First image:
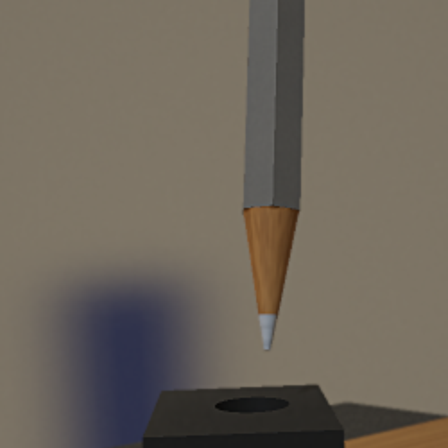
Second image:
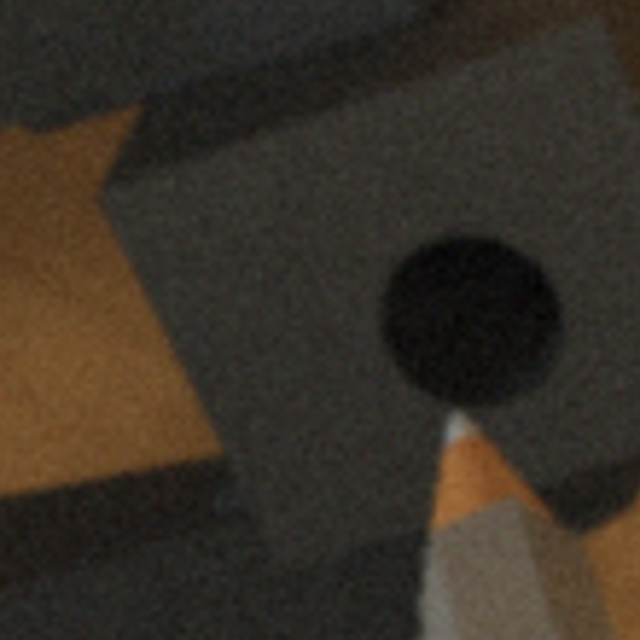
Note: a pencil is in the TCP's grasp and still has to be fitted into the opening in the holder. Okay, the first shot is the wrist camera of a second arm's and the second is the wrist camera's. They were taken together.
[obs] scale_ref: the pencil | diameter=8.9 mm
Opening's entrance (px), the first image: [252, 404]
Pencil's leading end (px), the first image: [267, 350]
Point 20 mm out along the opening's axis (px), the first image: [245, 258]
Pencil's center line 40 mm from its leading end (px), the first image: [274, 65]
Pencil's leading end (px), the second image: [458, 421]
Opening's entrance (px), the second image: [472, 322]
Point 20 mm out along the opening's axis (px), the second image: [435, 475]
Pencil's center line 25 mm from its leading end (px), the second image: [518, 633]
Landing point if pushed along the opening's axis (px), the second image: [472, 366]
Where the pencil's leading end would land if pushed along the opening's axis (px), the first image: [269, 405]
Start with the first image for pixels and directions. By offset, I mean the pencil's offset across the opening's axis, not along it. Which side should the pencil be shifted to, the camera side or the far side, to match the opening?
The far side, 1.0 mm.
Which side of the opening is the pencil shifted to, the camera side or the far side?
The camera side, 1.0 mm.
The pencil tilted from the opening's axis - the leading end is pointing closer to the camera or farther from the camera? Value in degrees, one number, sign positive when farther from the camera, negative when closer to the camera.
-11
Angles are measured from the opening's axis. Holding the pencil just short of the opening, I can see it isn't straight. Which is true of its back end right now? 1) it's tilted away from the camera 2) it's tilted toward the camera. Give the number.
1
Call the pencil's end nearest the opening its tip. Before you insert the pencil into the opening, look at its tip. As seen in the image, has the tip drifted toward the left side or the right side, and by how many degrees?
The left side, 4 degrees
